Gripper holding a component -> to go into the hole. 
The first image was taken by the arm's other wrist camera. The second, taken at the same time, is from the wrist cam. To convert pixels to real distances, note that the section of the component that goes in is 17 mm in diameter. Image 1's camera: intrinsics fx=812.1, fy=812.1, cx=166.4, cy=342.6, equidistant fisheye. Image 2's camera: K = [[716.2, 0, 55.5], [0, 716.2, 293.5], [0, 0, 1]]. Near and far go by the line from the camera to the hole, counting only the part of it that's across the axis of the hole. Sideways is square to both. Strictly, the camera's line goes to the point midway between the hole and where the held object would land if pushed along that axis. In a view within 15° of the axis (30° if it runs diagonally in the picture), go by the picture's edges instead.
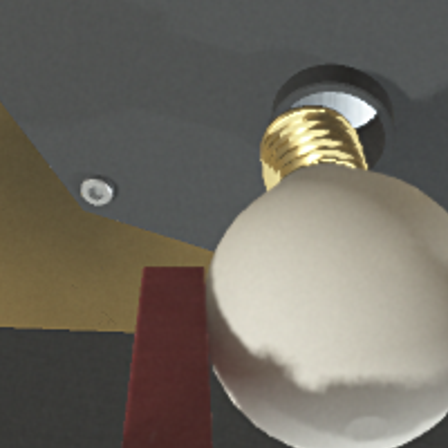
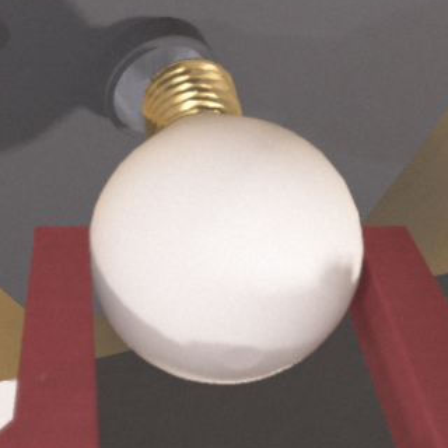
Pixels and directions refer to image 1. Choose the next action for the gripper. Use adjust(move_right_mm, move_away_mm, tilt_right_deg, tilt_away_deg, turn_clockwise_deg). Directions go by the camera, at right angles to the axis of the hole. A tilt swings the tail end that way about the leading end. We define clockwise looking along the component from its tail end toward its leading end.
adjust(3.9, 0.1, -11, -2, 0)
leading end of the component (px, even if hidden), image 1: (308, 143)
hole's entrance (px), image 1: (331, 138)
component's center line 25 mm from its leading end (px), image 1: (330, 241)
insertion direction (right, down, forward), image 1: [0.19, -0.73, 0.66]
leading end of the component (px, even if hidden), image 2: (187, 96)
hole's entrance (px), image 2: (162, 91)
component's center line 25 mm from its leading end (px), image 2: (206, 186)
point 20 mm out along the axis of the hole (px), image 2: (196, 160)
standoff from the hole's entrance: 2.5 mm
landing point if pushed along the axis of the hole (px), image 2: (183, 89)
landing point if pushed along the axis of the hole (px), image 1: (309, 135)

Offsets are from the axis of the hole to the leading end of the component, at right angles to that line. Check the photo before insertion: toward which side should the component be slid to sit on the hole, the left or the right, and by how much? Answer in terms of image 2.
The left, 3.5 mm

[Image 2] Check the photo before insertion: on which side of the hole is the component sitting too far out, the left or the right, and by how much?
The right, 3.5 mm

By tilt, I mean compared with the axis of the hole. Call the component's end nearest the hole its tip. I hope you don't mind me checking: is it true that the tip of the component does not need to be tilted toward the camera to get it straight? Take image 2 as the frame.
No

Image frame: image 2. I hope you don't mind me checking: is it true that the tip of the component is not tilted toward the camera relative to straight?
Yes
